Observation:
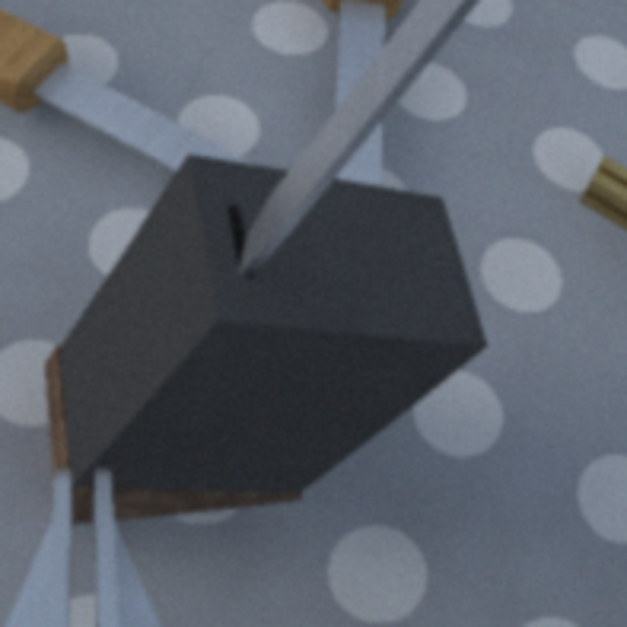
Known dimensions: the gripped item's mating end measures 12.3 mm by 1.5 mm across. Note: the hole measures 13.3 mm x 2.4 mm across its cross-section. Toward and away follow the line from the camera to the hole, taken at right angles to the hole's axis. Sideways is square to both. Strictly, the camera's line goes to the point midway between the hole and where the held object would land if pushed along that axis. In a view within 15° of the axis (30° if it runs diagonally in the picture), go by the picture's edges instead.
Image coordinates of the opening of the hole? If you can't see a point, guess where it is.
(240, 240)
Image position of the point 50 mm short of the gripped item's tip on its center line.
(418, 37)
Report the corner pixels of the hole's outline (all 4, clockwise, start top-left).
(226, 204), (239, 206), (254, 278), (240, 276)
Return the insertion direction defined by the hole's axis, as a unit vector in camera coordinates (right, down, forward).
[-0.33, 0.53, 0.78]
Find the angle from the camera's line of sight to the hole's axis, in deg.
44 degrees
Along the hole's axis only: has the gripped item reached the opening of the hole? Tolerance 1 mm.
Yes
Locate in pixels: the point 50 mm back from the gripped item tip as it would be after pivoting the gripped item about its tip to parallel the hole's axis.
(425, 31)
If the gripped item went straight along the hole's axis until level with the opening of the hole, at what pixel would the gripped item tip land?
(244, 257)
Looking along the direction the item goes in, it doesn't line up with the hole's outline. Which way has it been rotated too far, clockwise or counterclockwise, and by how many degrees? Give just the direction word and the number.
clockwise 22
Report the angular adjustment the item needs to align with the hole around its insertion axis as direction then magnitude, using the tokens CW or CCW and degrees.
CCW 22
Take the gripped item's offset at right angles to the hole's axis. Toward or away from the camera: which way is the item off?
Toward the camera
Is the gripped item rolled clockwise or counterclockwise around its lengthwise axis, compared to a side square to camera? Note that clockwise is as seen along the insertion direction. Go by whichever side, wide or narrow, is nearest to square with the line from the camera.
Counterclockwise
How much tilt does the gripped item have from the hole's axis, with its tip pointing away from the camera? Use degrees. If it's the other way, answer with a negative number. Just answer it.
2
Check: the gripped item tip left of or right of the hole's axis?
Right
